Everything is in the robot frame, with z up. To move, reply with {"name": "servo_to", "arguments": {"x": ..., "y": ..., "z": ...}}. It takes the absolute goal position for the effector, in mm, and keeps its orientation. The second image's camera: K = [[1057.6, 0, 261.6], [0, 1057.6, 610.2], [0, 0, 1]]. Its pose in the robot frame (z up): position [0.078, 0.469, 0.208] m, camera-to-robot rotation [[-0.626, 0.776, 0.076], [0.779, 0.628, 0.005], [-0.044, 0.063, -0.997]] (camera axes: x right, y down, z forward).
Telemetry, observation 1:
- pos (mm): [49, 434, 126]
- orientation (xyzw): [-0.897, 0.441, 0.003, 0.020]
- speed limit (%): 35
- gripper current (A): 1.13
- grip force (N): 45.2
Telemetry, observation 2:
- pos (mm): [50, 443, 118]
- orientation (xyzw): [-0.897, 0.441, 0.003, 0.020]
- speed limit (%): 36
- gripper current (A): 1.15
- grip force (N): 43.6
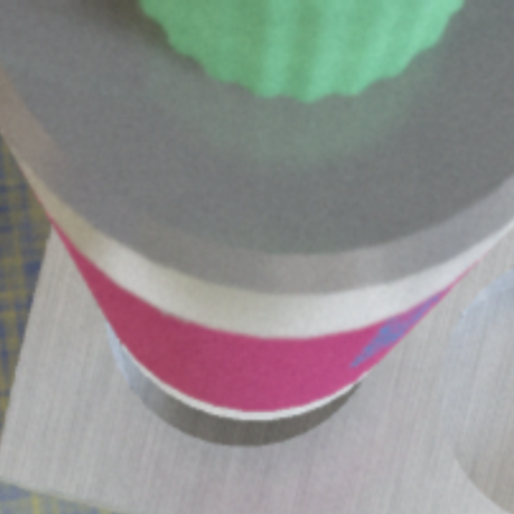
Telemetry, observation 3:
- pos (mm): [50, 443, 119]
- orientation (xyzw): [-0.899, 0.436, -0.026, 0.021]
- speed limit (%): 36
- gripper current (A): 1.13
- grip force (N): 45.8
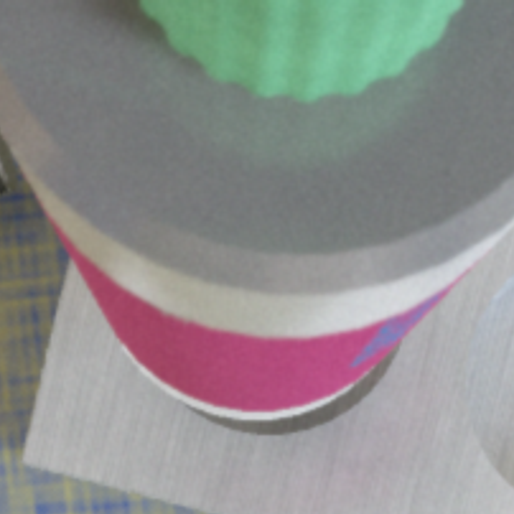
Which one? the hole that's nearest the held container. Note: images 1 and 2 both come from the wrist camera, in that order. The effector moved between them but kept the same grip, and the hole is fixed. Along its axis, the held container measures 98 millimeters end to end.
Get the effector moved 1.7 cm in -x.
{"name": "servo_to", "arguments": {"x": 33, "y": 443, "z": 119}}
